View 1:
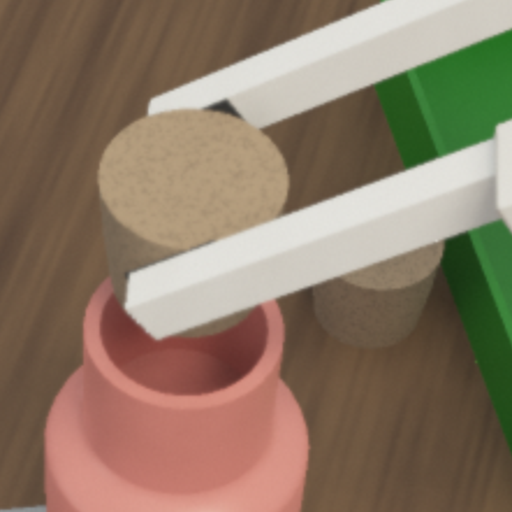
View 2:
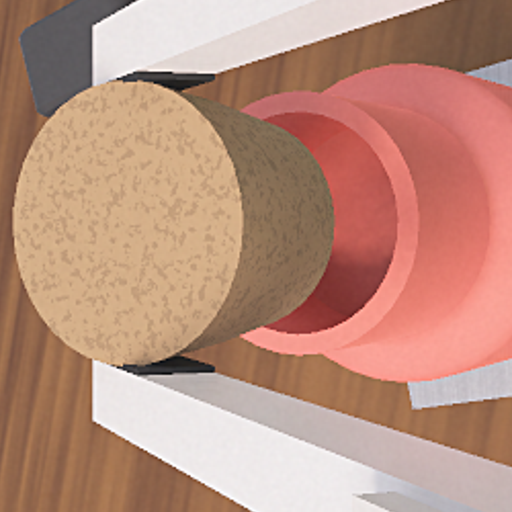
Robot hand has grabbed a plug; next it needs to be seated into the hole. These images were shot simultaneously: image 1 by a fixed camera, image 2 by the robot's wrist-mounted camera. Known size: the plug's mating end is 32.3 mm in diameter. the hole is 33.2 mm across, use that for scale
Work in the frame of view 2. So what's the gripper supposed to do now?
It's lined up and straight, so slide it straight in.
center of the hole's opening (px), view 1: (184, 328)
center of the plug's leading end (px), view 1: (187, 277)
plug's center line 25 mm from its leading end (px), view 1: (192, 187)
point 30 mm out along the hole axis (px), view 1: (190, 225)
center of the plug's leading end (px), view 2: (239, 223)
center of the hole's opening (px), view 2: (293, 223)
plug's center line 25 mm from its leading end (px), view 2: (132, 223)
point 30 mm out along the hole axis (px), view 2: (180, 223)
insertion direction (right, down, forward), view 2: [0.60, 0.00, 0.80]
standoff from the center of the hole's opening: 15.4 mm
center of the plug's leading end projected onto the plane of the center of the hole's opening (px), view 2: (292, 223)
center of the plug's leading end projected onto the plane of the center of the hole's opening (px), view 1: (183, 328)
